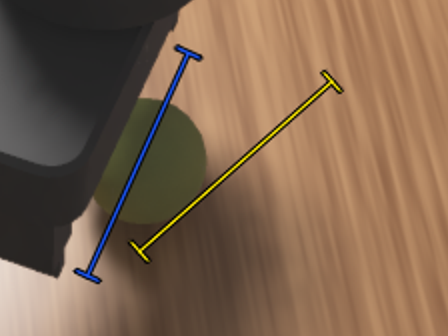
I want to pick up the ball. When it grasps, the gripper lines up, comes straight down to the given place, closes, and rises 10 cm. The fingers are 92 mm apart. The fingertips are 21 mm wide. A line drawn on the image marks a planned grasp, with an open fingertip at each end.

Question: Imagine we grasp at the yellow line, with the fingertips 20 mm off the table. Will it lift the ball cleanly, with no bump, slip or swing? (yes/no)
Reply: no
